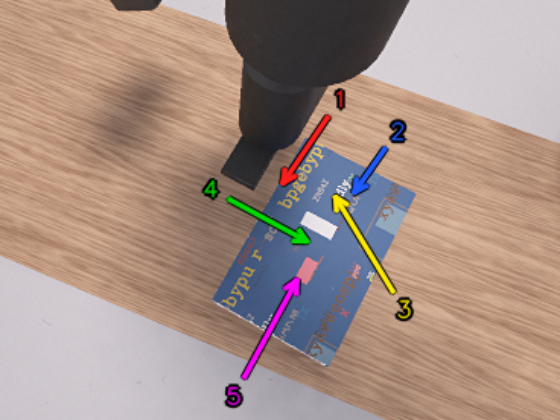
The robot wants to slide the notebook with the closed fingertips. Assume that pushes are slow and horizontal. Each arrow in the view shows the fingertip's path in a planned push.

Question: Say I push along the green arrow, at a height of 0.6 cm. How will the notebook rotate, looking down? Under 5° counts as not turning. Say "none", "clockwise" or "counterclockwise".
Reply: none
